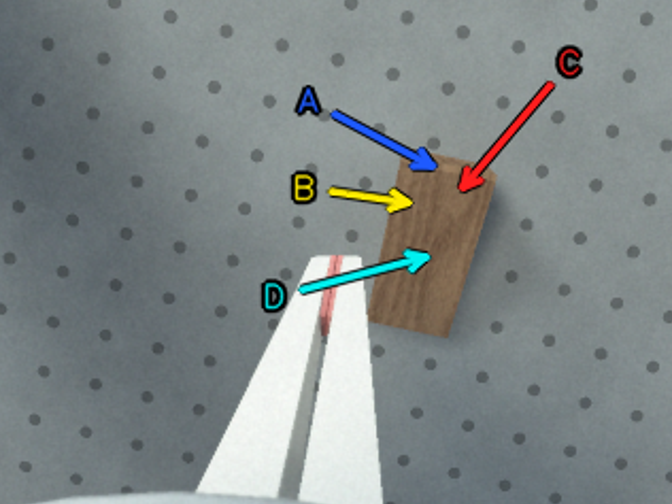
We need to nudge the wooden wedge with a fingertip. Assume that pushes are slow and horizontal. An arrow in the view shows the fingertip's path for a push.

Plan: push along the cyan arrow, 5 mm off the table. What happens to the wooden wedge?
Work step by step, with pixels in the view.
The push goes from (302, 289) to (425, 257).
In the view, it goes mostly right.
The center of mass is at (431, 225).
The push's line passes below the center of mass.
Pushing right, below the center of mass, turns it counterclockwise.
Answer: It slides, and turns counterclockwise by about 35° (seen from above).
